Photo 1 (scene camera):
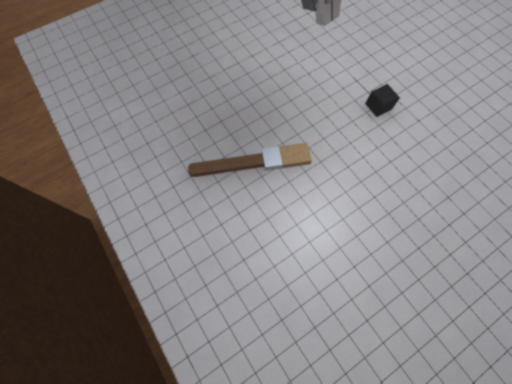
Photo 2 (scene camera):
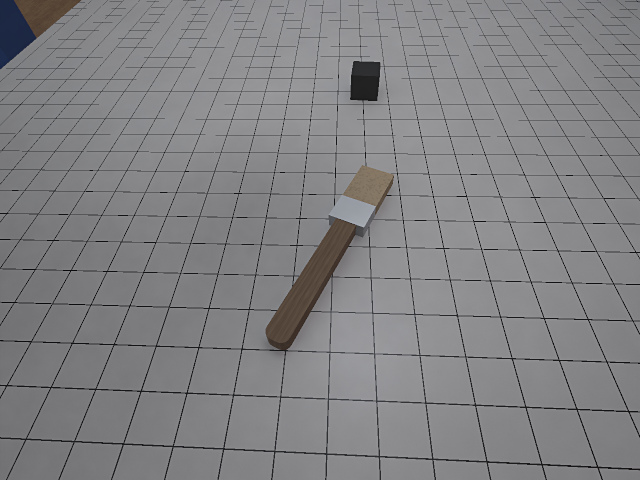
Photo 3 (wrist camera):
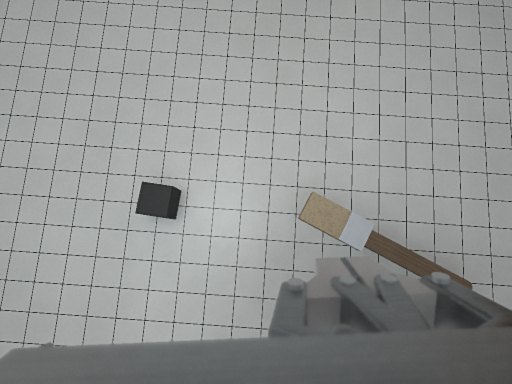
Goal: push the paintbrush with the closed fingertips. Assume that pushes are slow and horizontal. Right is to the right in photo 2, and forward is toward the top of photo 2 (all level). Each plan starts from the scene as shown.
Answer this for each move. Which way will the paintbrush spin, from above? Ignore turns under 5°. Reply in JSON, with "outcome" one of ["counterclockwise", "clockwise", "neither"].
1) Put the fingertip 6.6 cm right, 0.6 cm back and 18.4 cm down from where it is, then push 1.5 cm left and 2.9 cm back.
{"outcome": "neither"}
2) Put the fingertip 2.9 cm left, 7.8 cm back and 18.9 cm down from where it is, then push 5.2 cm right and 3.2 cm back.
{"outcome": "counterclockwise"}
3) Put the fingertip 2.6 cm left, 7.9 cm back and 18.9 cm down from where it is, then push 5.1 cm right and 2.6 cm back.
{"outcome": "counterclockwise"}
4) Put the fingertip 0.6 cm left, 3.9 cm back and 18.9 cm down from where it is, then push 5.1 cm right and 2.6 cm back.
{"outcome": "clockwise"}
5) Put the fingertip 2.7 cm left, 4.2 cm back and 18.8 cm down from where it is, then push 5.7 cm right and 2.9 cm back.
{"outcome": "clockwise"}
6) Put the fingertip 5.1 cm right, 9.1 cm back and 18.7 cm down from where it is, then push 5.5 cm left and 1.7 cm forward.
{"outcome": "counterclockwise"}
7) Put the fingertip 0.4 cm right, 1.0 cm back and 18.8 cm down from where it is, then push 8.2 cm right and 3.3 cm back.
{"outcome": "clockwise"}
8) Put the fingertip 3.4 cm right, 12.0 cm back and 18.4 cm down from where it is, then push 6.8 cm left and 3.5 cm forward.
{"outcome": "clockwise"}
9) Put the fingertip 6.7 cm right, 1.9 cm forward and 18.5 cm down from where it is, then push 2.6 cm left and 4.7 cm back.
{"outcome": "neither"}
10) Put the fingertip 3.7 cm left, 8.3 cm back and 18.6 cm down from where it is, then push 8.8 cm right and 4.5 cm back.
{"outcome": "counterclockwise"}
